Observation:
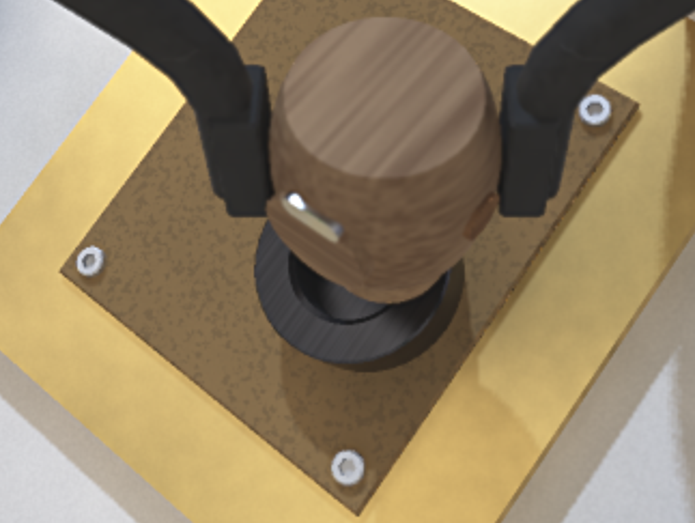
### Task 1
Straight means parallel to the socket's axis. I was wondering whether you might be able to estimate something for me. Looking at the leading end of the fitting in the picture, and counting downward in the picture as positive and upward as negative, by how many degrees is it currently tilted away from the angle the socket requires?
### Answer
+14°
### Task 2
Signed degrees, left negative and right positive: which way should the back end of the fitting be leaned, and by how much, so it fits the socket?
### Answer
-13°
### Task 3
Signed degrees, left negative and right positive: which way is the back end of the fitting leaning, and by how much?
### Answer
+13°
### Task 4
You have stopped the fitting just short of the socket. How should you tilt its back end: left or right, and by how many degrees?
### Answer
Left, 13°
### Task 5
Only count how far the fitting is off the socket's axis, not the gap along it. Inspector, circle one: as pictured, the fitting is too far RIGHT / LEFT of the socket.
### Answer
Right
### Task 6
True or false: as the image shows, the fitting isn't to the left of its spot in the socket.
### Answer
True
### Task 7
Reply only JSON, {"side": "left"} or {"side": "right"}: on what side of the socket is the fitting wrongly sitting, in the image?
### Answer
{"side": "right"}
